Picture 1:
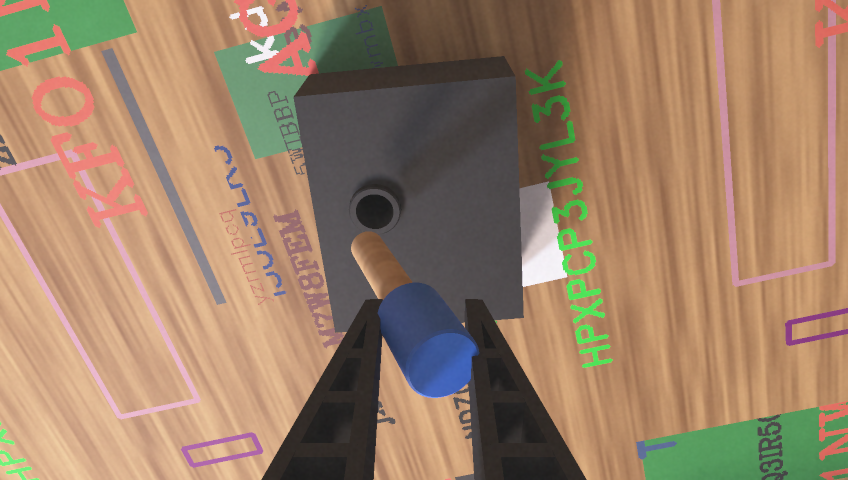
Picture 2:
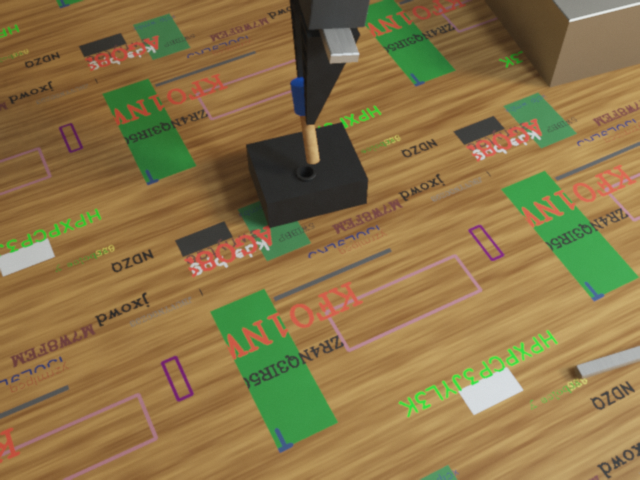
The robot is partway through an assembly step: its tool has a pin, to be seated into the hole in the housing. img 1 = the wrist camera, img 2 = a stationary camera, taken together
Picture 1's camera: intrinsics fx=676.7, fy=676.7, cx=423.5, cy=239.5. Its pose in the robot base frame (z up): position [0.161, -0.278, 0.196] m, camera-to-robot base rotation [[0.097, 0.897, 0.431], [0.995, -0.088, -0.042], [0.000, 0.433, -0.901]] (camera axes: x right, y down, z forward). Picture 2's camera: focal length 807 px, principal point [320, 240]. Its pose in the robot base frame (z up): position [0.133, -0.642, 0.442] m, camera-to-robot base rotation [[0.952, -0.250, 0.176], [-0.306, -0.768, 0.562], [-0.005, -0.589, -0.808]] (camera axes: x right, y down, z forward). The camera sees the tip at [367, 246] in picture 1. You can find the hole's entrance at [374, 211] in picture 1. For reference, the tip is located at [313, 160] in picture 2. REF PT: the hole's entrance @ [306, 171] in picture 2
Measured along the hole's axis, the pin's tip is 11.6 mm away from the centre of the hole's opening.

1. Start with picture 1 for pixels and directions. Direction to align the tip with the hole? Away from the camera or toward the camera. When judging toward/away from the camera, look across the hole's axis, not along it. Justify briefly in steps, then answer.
Picture 1: tip at [367, 246], hole at [374, 211]
Picture 2: tip at [313, 160], hole at [306, 171]
Let g be the gap along the axis, d the offset away from picture 1's camera, and s the offset to the right in picture 1
s ≈ -0.4 mm
In picture 1 it looks 9.1 mm out along the axis: 0.4 g + 0.92 d = 9.1
In picture 2 it looks 7.3 mm out along the axis: 0.65 g + 0.76 s = 7.3
Solving: g = 11.7 mm, d = 4.8 mm
So: Toward
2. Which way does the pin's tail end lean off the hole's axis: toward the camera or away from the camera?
Toward
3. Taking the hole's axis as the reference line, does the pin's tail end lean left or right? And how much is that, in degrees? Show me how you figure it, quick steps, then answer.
Tip at [367, 246]
50 mm back along its center line: [430, 344]
If it were straight, that would be at [347, 364]
The difference has a component of 79.2 px right
At about 5.27 px/mm, that's 79.2 / 5.27 = 15.0 mm
Its tail end leans asin(15.0 / 50) = 17° that way, so its tip points left
So: 17° right
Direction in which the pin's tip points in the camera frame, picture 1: [-0.32, -0.37, 0.88]
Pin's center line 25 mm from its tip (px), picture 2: [308, 127]
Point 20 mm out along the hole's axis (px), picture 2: [305, 151]
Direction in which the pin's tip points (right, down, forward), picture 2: [0.12, 0.80, 0.59]
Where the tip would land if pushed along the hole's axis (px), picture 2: [313, 172]
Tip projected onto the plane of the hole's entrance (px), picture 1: [370, 227]
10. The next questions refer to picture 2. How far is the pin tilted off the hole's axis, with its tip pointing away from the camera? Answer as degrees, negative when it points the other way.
-18
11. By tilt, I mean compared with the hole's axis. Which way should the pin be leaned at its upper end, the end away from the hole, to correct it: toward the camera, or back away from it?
Toward the camera
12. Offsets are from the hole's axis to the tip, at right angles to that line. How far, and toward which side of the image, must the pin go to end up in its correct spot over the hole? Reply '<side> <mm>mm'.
left 4.8mm
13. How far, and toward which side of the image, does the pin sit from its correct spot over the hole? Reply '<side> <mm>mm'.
right 4.8mm
